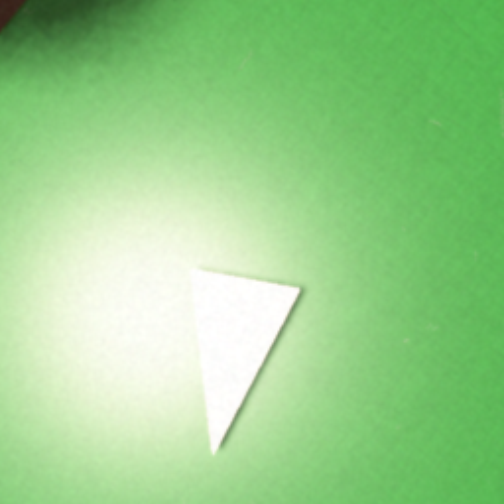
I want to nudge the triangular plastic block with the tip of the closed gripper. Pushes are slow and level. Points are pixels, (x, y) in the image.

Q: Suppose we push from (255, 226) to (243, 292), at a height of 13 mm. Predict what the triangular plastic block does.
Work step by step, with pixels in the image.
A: In the image, it goes mostly down.
The center of mass is at (235, 336).
The push's line passes through the center of mass.
Pushing down, through the center of mass, slides it with almost no turn.
Answer: It slides along with almost no turn.
